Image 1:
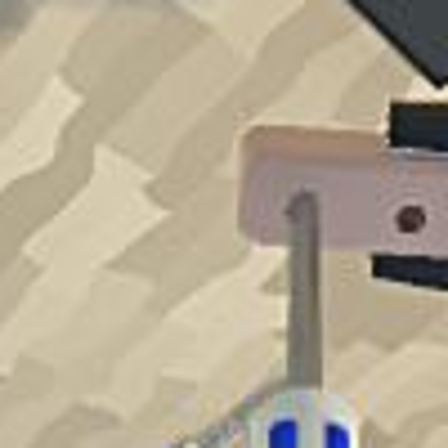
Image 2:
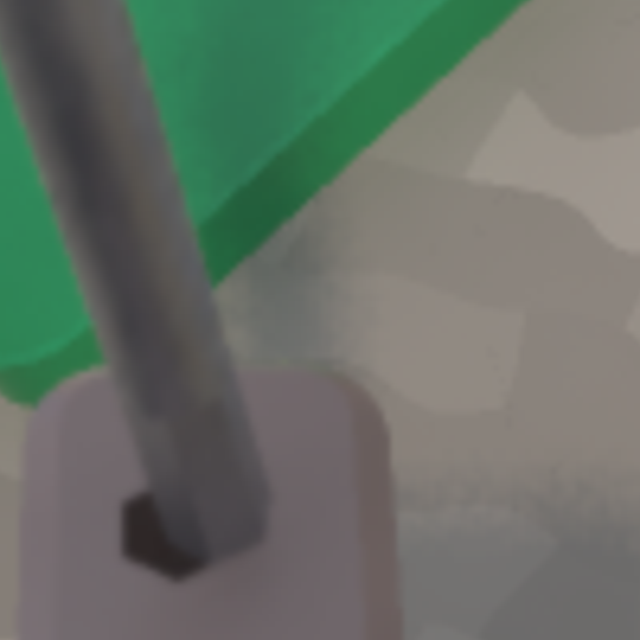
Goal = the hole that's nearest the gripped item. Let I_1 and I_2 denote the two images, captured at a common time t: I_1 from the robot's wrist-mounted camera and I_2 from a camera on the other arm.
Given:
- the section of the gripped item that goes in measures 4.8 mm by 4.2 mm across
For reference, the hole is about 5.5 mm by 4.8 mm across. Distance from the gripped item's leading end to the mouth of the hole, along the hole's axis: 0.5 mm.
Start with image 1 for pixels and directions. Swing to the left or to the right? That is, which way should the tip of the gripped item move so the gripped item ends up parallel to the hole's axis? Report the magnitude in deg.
left, 7.3°
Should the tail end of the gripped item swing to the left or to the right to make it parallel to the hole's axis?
right
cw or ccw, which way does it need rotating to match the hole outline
ccw
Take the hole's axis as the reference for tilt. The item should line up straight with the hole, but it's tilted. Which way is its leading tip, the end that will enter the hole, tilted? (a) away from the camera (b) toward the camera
b
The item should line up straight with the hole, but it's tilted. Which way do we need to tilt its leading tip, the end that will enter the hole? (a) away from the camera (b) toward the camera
a
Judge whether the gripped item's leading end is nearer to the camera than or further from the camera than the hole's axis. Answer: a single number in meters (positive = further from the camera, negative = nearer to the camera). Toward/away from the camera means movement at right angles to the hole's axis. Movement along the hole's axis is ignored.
-0.0018
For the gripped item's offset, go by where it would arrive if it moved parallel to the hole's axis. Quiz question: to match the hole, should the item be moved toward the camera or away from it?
Away from it
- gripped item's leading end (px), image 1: (304, 202)
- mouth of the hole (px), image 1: (302, 212)
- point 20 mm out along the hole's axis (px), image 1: (313, 258)
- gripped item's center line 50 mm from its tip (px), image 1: (304, 389)
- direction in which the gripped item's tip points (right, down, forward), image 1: [0.00, -0.52, 0.86]
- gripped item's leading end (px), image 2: (221, 523)
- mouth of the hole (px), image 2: (177, 528)
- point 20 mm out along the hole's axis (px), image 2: (164, 227)
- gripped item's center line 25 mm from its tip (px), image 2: (86, 104)
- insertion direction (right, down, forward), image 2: [0.01, 0.63, 0.78]
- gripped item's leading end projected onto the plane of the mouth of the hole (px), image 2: (222, 530)
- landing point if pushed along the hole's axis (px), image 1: (304, 200)
